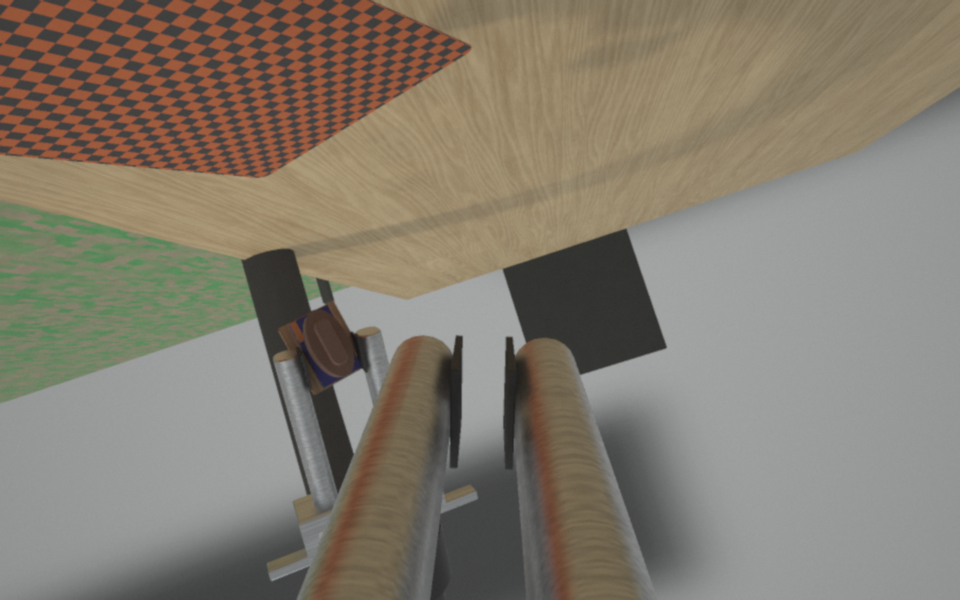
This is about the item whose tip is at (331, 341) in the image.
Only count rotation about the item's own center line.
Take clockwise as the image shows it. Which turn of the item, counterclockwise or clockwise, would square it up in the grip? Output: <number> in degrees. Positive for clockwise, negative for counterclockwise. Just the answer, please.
12.2
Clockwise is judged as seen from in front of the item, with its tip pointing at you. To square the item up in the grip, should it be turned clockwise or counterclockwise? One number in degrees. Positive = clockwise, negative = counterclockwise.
12.2
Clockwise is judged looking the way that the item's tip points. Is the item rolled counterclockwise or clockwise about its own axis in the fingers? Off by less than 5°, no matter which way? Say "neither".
clockwise
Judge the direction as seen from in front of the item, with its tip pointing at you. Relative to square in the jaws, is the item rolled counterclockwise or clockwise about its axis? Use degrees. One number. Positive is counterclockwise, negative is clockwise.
12.2
